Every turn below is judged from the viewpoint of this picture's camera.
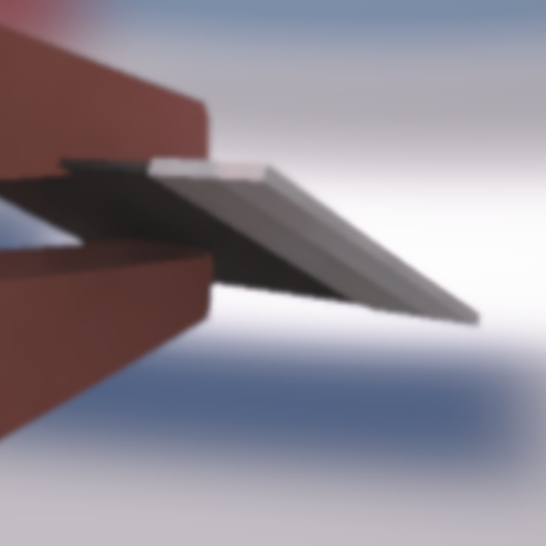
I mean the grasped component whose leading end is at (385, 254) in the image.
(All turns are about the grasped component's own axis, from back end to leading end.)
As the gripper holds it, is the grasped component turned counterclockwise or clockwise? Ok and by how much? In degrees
28.8° clockwise

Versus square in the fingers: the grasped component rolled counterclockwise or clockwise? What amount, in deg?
28.8° clockwise
